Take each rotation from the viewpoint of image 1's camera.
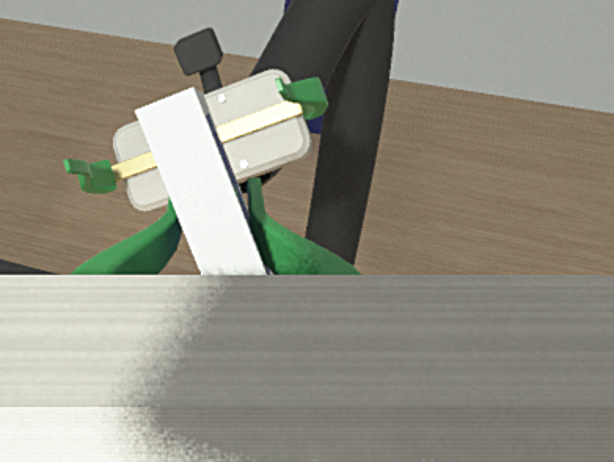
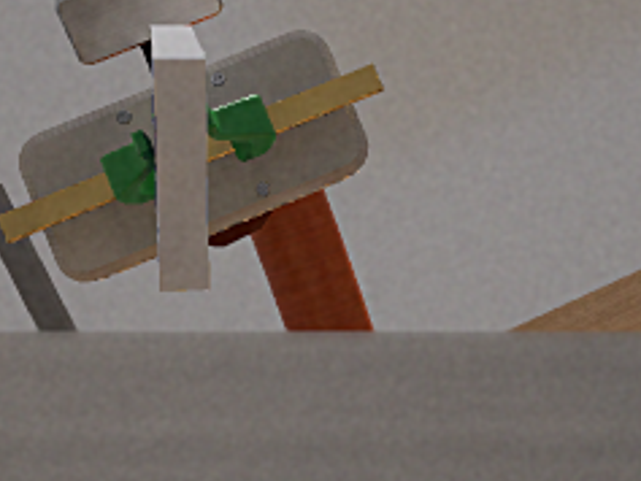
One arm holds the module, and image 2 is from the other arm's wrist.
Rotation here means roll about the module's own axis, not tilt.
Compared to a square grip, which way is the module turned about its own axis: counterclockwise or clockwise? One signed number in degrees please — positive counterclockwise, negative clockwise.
21
